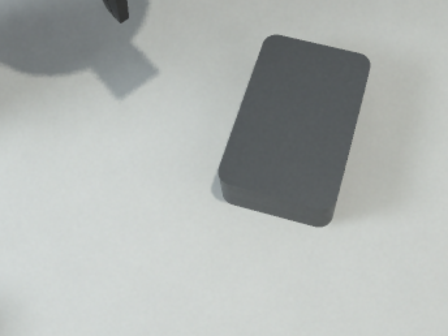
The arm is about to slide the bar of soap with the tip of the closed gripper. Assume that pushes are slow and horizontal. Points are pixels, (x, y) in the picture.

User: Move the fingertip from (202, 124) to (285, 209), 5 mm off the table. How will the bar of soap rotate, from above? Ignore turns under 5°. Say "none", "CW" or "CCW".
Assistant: CCW
